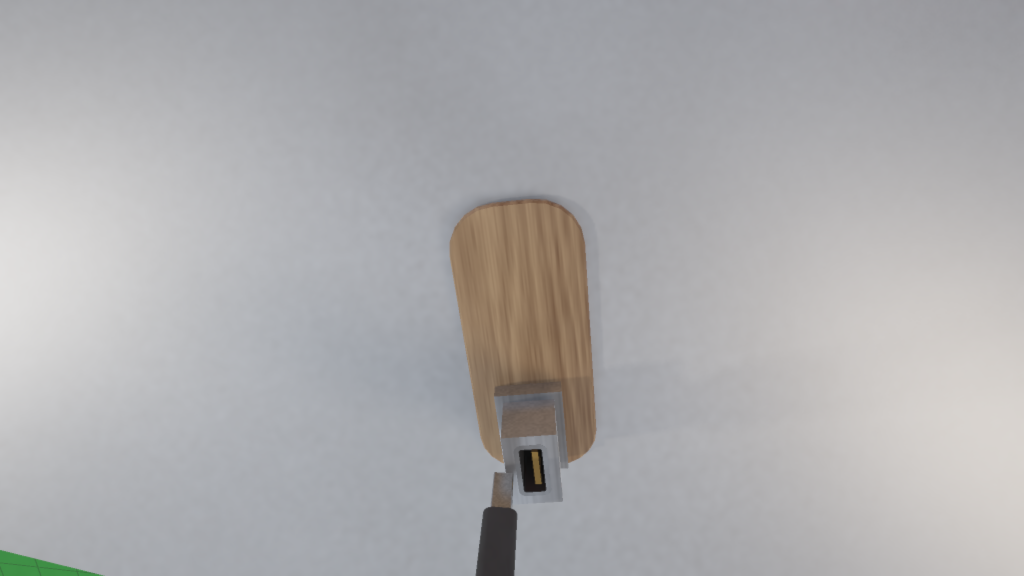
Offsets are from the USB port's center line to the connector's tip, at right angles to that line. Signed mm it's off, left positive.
6.7 mm

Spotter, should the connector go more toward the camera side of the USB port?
Yes

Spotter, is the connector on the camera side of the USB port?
No

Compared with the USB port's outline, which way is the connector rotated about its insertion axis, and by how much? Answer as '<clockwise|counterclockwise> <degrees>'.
clockwise 8
